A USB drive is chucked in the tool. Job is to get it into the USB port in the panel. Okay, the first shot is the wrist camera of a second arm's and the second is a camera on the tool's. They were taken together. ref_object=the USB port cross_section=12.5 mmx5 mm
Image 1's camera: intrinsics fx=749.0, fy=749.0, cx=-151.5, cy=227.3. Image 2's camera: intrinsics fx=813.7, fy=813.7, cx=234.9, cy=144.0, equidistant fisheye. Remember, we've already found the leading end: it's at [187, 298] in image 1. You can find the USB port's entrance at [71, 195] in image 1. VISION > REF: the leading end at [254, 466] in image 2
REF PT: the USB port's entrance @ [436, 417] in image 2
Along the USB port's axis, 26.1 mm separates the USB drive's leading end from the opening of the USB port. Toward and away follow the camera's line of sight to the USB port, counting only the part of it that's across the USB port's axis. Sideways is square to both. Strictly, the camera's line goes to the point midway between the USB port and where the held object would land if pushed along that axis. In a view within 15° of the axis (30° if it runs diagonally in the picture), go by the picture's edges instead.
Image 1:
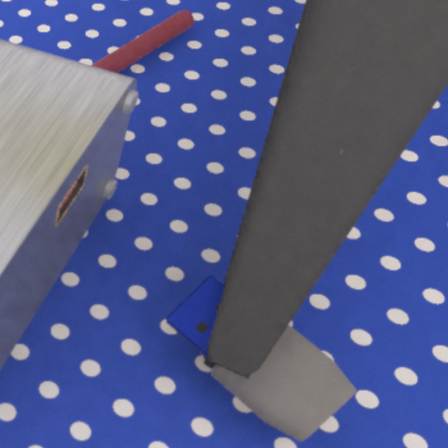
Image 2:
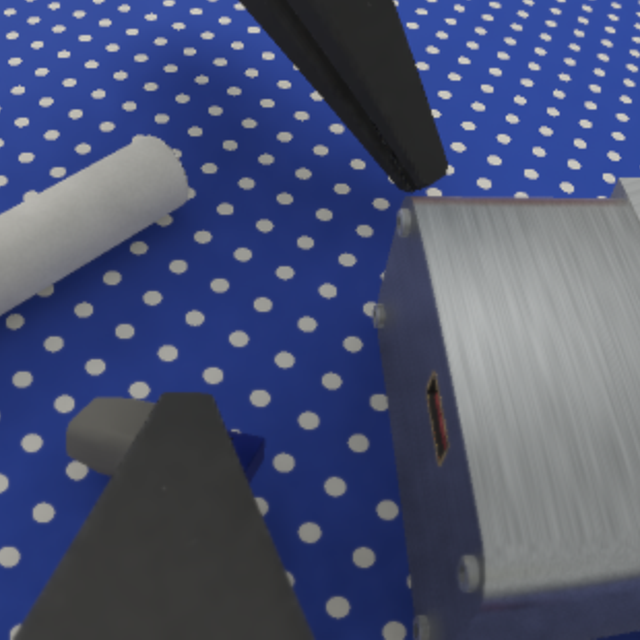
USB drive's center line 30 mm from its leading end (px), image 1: [326, 415]
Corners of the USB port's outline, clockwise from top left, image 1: [86, 166], [83, 184], [56, 224], [59, 207]
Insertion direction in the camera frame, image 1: [-0.82, -0.38, 0.44]
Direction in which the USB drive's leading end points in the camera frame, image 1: [-0.62, -0.65, 0.45]
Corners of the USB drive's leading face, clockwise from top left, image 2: [265, 436], [264, 459], [242, 497], [244, 473]
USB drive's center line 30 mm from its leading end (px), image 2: [85, 426]
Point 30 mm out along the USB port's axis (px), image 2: [233, 420]
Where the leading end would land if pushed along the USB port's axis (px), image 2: [414, 463]
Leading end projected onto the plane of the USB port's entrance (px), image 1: [61, 246]
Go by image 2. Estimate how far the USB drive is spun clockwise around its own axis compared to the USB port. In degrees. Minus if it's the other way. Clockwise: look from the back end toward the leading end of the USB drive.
-30
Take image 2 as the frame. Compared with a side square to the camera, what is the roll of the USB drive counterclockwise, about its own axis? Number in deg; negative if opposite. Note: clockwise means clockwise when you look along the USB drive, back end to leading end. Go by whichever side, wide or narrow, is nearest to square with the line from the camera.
-34
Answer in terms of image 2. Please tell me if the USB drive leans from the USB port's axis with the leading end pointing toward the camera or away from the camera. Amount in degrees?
Toward, 16°
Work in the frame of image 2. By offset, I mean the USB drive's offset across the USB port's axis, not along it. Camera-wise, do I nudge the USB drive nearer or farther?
nearer
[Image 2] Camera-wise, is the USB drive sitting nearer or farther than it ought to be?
farther
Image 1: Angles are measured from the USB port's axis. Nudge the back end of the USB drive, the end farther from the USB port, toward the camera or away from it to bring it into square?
Away from it
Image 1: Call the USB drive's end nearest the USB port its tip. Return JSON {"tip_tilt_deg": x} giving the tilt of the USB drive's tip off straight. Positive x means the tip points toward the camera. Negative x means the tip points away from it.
{"tip_tilt_deg": -5}
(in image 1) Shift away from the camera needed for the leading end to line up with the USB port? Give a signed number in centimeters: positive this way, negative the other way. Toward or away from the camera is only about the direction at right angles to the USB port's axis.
-1.14
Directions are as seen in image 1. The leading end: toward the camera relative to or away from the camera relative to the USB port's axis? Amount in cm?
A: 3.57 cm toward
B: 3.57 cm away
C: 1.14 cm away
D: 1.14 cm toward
C
